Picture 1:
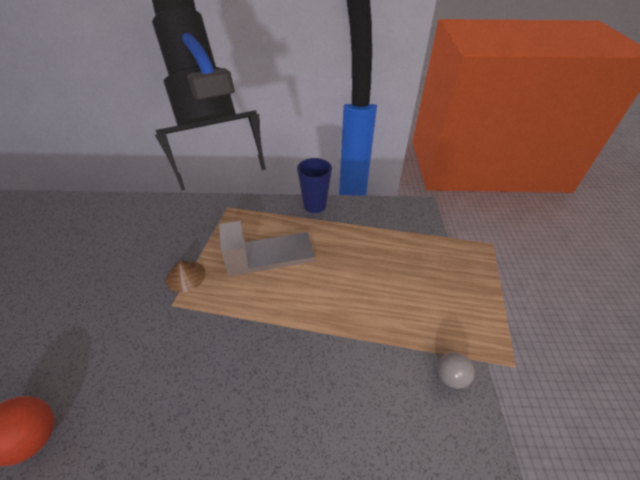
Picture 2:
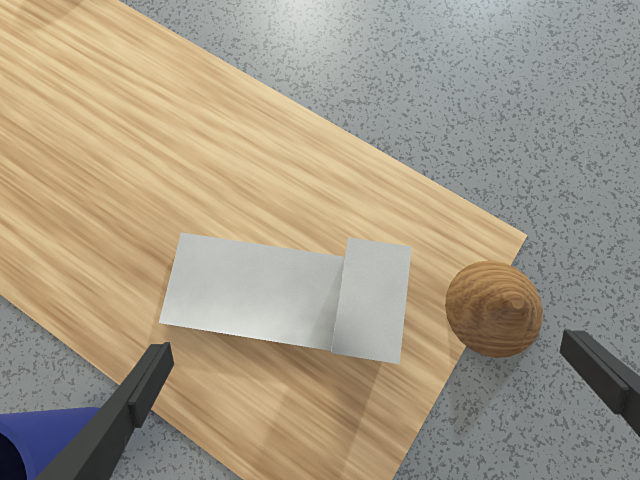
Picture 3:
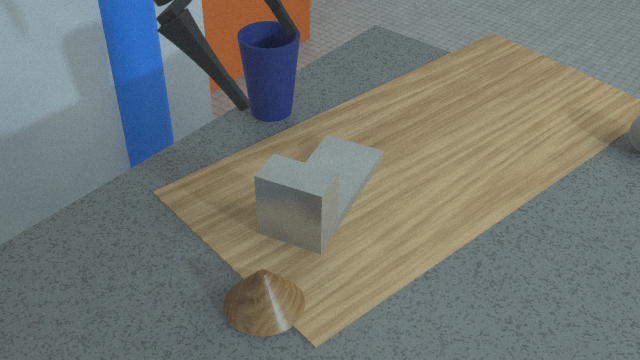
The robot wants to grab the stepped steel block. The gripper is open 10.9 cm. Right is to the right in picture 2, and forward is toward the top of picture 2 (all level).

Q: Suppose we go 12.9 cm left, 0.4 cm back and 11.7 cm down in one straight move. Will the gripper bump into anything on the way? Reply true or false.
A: true
